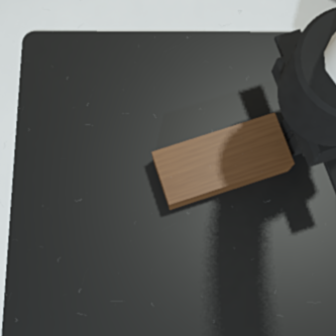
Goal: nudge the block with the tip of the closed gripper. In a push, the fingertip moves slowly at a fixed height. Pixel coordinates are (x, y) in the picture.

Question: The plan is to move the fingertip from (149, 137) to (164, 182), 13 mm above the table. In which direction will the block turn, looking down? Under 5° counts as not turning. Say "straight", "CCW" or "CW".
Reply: CCW

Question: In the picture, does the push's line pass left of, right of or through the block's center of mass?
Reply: Left of it

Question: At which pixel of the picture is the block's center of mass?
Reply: (221, 161)

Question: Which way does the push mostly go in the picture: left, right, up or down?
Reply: down
